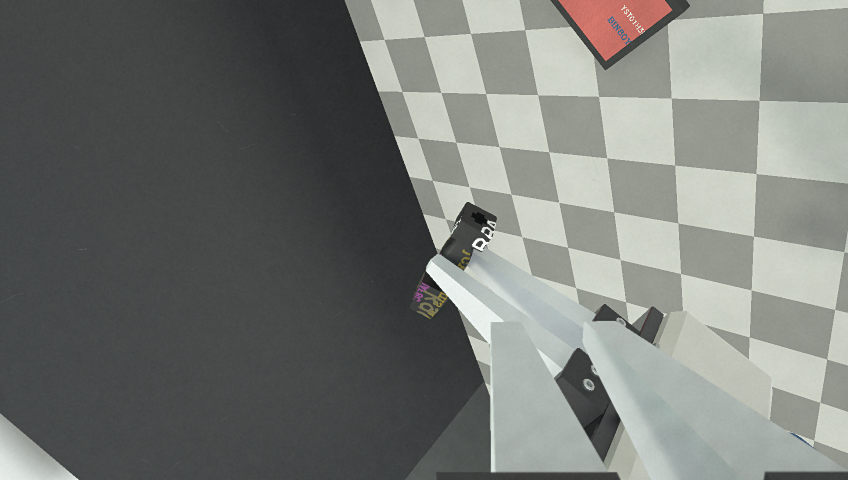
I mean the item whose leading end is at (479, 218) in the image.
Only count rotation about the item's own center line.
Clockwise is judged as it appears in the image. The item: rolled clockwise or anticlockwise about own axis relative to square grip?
Anticlockwise
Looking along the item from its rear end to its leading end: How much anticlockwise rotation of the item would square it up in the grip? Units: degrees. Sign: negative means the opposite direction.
20
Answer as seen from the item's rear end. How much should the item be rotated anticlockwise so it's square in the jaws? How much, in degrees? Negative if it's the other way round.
20
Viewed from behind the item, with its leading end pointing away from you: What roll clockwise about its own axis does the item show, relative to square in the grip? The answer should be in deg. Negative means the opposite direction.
20
